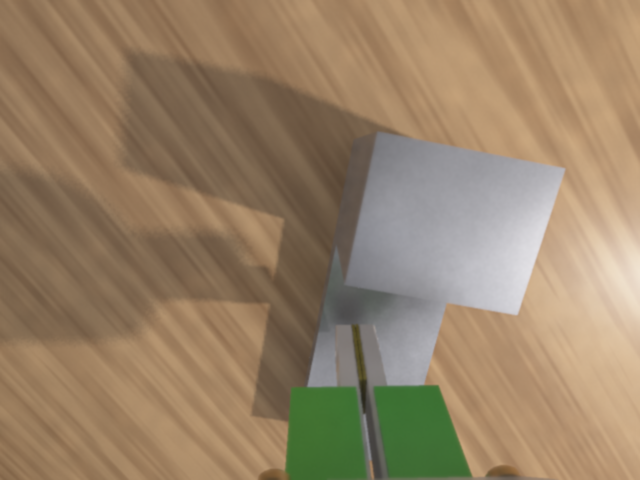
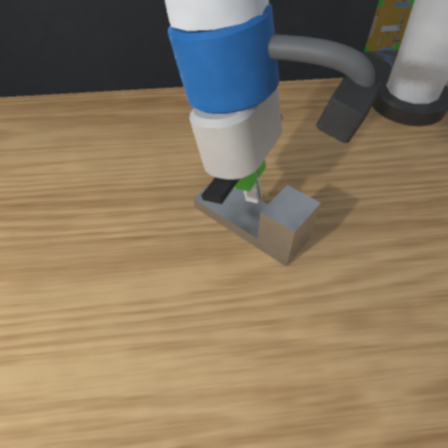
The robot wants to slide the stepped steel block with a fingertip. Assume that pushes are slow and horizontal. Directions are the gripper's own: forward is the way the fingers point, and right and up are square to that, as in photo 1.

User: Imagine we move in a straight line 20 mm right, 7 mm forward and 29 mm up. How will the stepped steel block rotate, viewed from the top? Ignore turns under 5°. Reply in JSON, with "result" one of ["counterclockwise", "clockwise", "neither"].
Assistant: {"result": "neither"}
